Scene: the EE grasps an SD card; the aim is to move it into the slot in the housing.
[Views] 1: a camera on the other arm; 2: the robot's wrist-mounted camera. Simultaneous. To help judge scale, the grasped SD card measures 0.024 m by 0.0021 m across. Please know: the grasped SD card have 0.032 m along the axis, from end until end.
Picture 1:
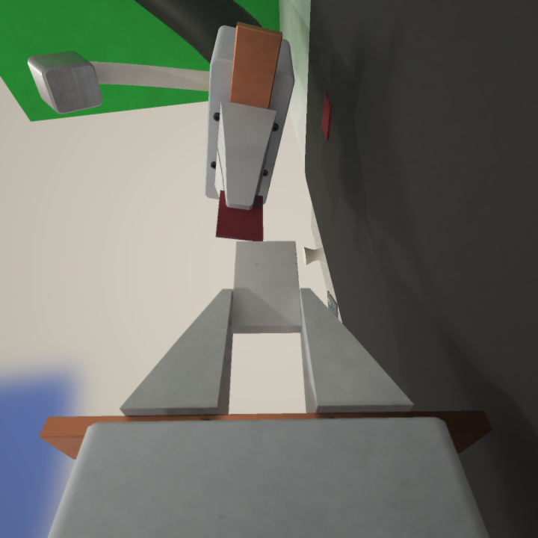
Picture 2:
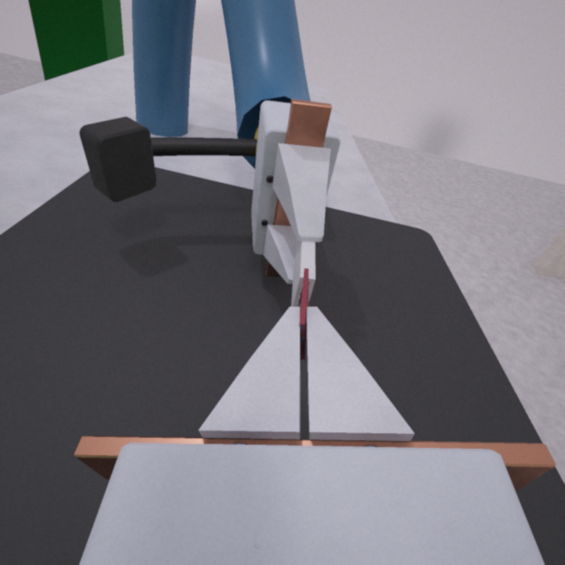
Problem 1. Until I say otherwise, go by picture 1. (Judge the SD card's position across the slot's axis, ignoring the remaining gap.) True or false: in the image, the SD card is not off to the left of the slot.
False
